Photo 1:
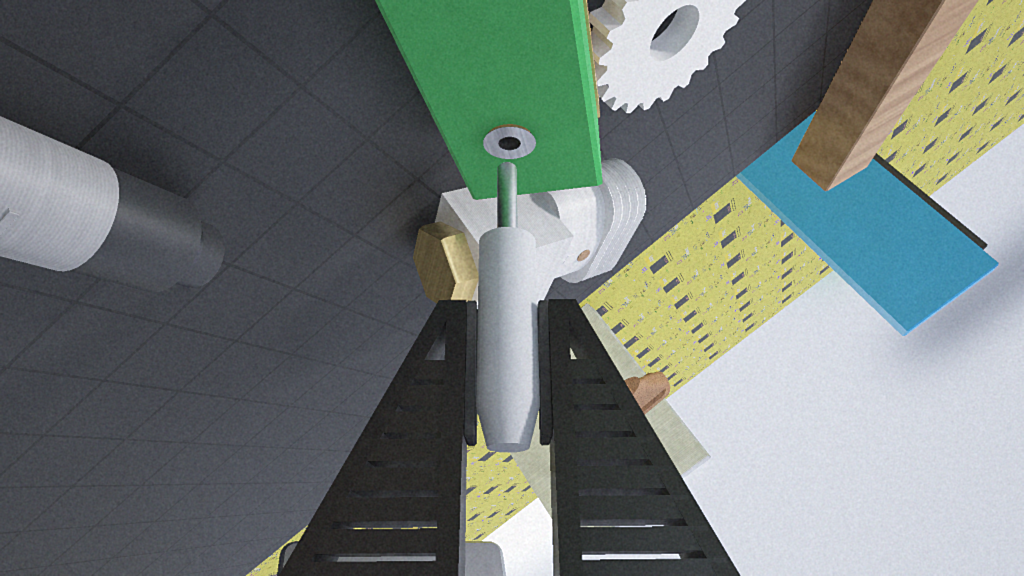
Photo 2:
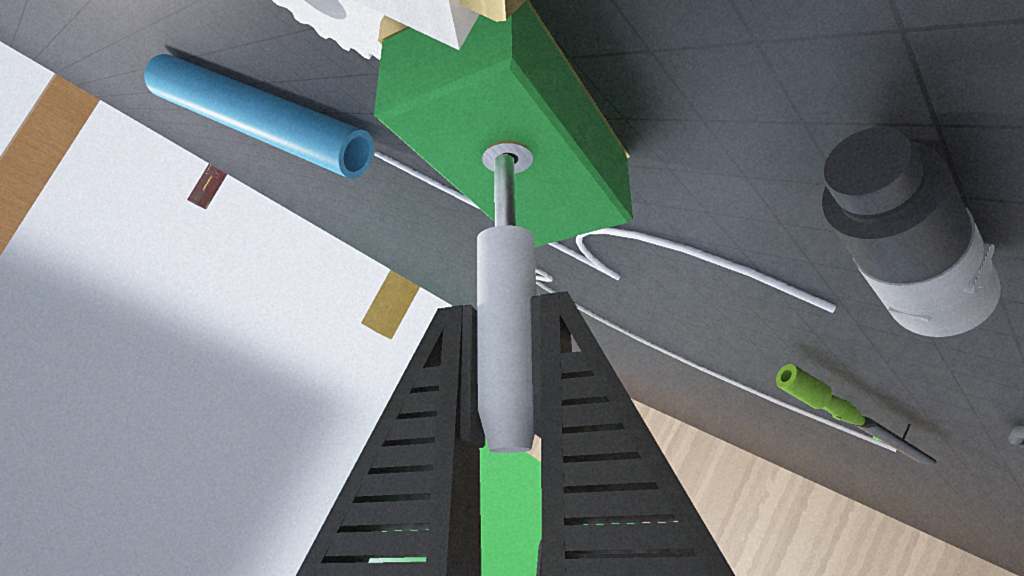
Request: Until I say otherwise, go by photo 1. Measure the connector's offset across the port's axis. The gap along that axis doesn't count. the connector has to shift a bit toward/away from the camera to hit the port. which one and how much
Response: toward, 4 mm
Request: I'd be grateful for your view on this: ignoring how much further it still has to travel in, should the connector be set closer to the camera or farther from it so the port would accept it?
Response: closer
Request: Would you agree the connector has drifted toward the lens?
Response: No
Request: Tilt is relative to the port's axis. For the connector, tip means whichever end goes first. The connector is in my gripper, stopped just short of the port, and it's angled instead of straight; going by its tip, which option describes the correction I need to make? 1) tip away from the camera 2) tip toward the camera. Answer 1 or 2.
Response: 2
